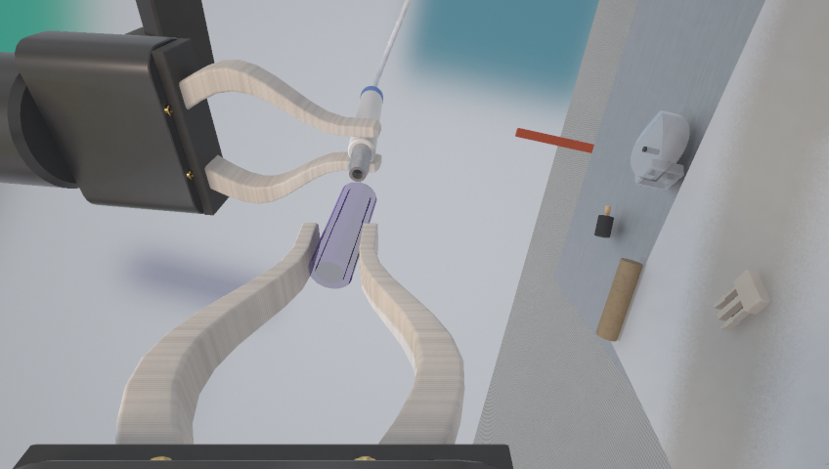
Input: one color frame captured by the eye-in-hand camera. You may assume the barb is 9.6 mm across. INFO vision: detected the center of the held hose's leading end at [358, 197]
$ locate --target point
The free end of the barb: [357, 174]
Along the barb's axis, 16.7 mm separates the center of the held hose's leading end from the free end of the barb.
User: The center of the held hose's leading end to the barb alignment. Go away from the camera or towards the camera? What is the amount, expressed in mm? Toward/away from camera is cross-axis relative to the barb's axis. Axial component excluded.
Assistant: towards, 0.7 mm
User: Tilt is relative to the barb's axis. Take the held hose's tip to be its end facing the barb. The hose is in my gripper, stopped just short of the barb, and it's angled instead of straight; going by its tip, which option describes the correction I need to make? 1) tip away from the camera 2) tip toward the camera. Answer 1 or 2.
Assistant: 1
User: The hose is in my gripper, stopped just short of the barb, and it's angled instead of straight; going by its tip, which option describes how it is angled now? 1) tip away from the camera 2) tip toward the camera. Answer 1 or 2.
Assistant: 2
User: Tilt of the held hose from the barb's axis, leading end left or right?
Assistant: right
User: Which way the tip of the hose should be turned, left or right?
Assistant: It should be turned to the left.
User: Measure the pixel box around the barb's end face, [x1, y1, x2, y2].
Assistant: [349, 167, 366, 181]
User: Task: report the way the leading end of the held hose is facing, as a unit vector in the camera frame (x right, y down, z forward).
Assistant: [0.12, -0.63, 0.77]
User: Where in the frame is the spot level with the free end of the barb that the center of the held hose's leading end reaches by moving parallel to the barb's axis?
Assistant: [362, 176]
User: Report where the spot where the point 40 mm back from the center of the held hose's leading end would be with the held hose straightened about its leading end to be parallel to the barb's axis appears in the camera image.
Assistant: [348, 260]
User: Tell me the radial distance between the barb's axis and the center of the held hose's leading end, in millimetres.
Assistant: 2.3 mm
